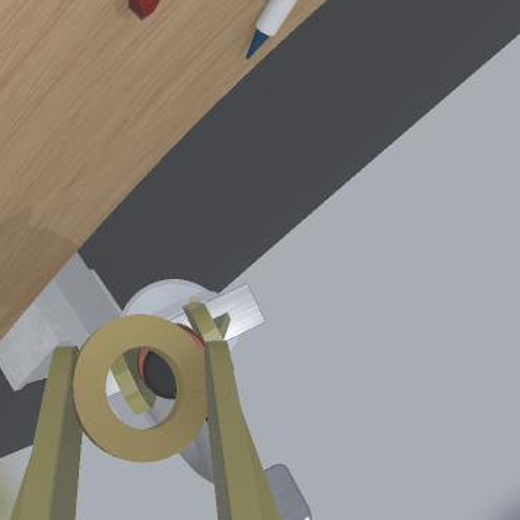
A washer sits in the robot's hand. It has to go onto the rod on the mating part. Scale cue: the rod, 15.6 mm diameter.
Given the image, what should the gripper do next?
Tilt the washer's back end 25.5° to the left and 10.4° toward the bottom of the picture, pivoting on its leading end. Move the washer 7.8 mm to the right and 3.6 mm toward the top of the picture. Then guide it straight on.
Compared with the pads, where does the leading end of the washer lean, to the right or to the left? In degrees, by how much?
Left, 24.3°
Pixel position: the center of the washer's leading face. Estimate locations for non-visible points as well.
[139, 388]
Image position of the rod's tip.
[172, 370]
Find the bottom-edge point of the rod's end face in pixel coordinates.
[172, 394]
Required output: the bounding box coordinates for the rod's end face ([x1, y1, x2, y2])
[147, 345, 197, 394]
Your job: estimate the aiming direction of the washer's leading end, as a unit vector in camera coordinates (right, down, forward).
[-0.43, 0.13, 0.89]
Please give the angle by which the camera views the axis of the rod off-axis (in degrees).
6.2°
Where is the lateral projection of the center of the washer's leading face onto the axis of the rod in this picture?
[172, 373]
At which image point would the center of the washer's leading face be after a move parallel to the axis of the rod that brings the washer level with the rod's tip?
[141, 384]
